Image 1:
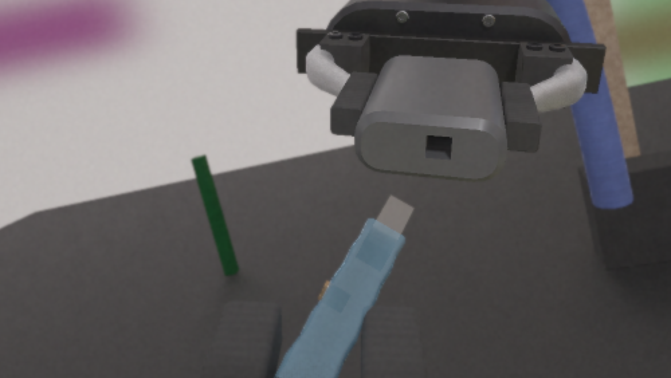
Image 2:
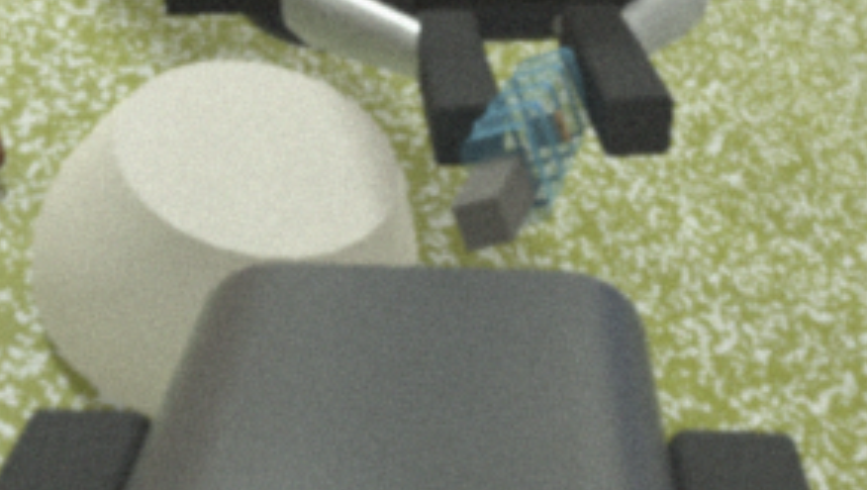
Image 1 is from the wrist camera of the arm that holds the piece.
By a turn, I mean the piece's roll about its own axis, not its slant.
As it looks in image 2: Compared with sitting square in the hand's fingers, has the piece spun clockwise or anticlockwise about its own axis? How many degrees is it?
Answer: 19° anticlockwise
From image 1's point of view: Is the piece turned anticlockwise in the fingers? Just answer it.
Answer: No
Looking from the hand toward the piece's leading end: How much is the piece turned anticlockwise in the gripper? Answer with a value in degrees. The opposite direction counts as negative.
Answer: -19
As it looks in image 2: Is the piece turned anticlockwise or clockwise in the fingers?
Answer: Anticlockwise
